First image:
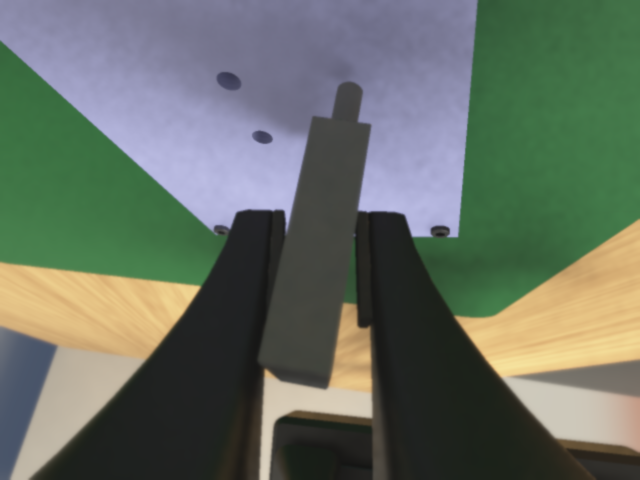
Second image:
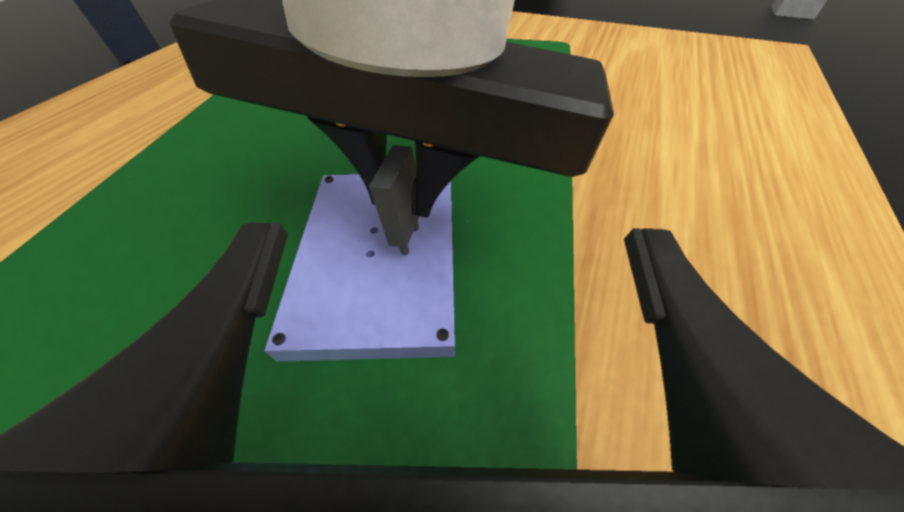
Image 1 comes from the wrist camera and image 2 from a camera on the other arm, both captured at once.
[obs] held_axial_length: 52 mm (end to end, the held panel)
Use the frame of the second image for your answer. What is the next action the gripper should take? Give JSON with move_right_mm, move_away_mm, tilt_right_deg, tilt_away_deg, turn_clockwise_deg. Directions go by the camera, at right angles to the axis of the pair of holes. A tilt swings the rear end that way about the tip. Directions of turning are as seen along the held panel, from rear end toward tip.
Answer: {"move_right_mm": -21.2, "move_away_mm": 8.0, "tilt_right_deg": 3, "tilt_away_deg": -1, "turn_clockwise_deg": -15}
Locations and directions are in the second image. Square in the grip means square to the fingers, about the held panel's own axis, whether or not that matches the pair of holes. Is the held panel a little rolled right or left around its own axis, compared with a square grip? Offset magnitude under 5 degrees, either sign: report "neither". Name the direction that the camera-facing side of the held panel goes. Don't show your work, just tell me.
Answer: neither
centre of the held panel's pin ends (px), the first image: (347, 120)
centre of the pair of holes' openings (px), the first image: (247, 111)
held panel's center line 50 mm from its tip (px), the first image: (302, 365)
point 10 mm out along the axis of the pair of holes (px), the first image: (238, 149)
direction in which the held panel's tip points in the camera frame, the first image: [0.18, -0.92, 0.36]
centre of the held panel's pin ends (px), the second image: (410, 240)
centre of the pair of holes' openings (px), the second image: (372, 241)
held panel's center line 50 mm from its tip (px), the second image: (392, 168)
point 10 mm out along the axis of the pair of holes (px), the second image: (368, 230)
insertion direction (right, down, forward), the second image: [0.02, 0.62, 0.79]
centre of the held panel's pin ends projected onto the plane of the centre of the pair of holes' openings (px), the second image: (410, 243)
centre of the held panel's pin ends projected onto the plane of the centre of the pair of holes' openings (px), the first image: (348, 110)
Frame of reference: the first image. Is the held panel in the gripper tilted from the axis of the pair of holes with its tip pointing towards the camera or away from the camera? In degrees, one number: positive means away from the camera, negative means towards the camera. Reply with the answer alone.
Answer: -1.1
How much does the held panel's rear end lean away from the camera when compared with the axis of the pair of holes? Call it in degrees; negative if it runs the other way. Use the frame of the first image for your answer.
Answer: 1.1
